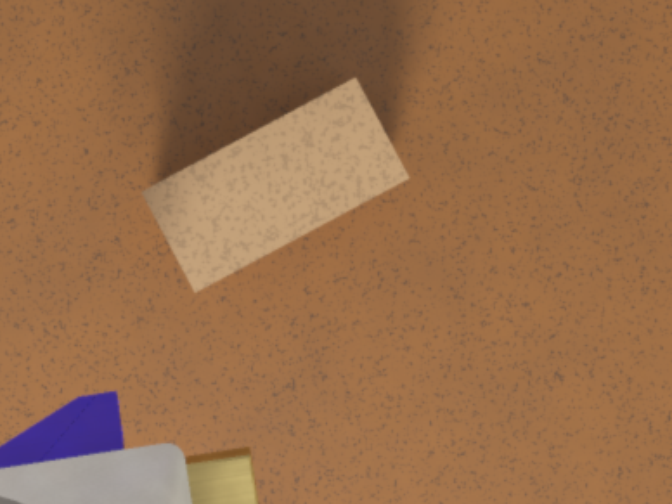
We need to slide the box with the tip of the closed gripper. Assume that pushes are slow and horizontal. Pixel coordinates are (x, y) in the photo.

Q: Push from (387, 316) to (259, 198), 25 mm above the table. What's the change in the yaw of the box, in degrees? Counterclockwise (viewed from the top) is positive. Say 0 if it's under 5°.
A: -20
